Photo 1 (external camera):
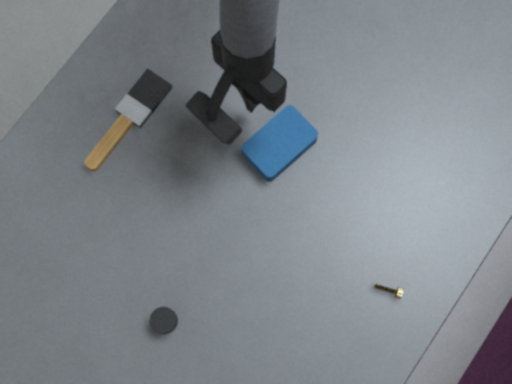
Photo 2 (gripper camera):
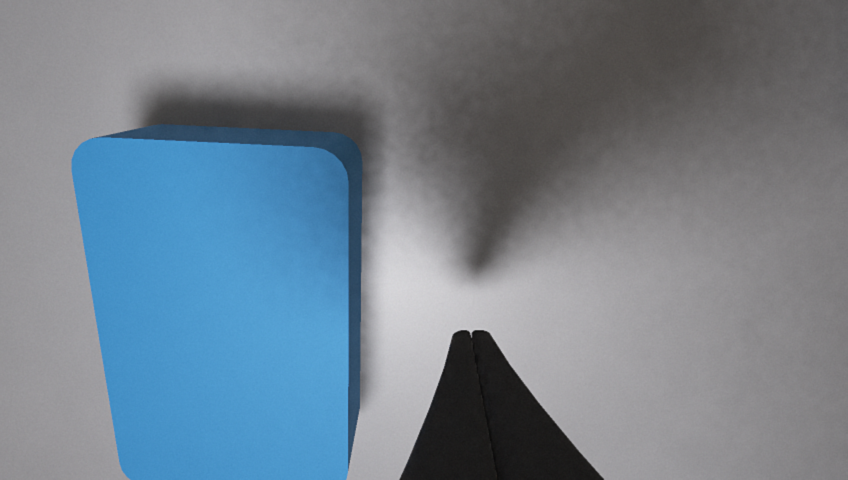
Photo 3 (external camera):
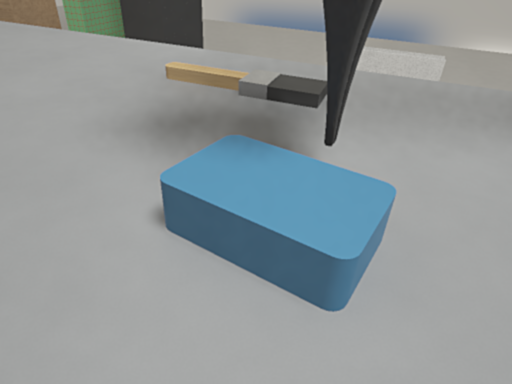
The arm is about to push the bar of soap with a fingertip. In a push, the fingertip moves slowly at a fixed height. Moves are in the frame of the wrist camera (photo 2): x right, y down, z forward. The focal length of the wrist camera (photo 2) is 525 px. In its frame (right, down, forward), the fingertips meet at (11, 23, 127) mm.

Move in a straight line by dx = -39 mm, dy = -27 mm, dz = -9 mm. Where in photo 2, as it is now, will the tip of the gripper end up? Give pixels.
(298, 222)

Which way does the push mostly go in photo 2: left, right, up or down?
left

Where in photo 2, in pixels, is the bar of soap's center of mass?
(242, 311)

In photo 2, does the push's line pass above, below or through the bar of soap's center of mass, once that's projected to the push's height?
Above it

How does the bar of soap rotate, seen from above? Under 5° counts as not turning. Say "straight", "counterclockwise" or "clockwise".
counterclockwise
